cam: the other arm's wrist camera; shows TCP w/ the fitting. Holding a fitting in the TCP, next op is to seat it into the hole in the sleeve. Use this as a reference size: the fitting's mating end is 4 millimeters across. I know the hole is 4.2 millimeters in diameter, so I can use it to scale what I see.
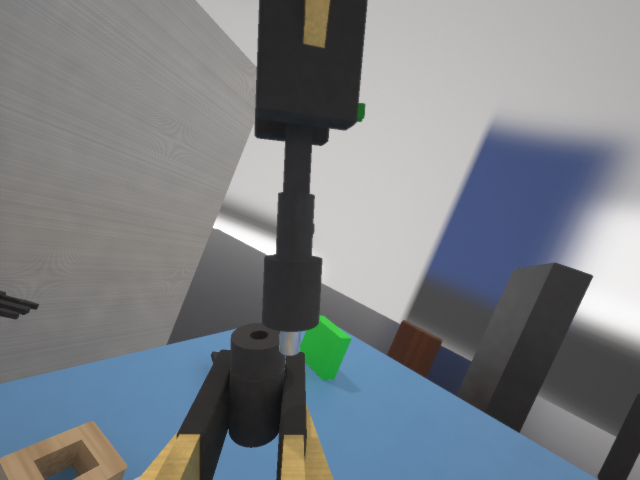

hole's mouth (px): (259, 335)
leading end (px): (289, 350)
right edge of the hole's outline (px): (268, 335)
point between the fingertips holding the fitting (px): (297, 132)
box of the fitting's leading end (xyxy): [279, 346, 299, 355]
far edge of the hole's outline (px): (259, 330)
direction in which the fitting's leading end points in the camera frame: [-0.05, 1.00, 0.08]
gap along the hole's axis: 2.8 mm
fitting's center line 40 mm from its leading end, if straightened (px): (302, 135)
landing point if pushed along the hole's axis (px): (288, 364)
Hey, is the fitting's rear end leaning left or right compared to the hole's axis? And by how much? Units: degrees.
left, 0.5°
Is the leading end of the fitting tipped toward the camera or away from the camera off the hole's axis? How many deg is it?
toward, 4.4°
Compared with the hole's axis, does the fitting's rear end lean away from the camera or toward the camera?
away
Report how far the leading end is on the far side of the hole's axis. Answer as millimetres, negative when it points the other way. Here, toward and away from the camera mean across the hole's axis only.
-11.6
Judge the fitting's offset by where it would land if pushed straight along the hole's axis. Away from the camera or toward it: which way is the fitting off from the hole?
toward
